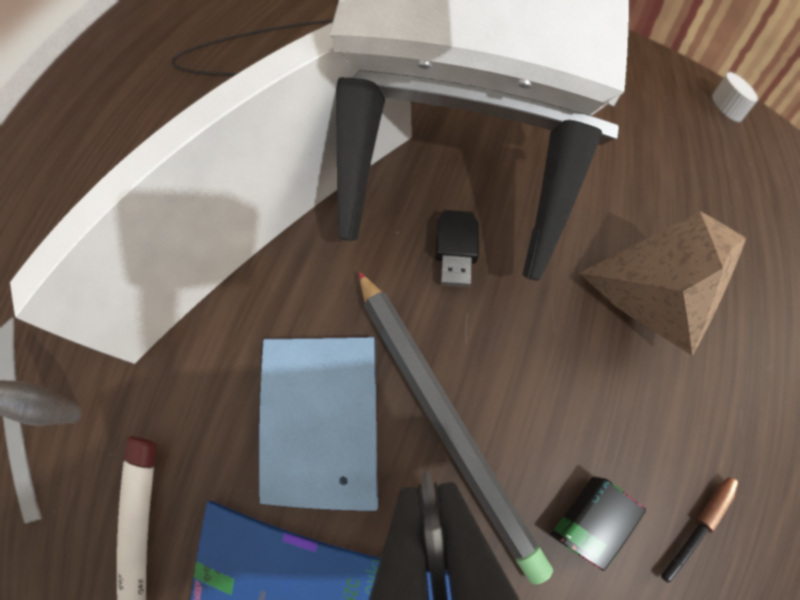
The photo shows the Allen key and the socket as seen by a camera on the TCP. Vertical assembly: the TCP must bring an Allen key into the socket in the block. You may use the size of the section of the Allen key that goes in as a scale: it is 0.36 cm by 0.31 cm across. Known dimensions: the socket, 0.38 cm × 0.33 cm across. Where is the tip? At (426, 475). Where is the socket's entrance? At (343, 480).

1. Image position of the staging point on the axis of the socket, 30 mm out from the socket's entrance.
(324, 492)
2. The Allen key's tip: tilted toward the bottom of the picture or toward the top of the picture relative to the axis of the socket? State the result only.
up
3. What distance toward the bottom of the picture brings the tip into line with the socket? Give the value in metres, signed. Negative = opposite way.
+0.0026
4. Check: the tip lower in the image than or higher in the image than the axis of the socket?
higher
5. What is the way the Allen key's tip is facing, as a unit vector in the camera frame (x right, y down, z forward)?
[0.05, 0.26, 0.96]
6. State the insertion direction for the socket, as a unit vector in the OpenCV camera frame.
[0.04, 0.34, 0.94]
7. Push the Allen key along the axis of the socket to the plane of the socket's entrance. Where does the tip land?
(426, 475)
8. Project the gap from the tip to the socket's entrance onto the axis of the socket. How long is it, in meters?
Can't tell exactly when looking along the axis: about 0.0000 to 0.0060 m. A look from the side would help.
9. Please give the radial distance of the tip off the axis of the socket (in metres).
0.0306 m
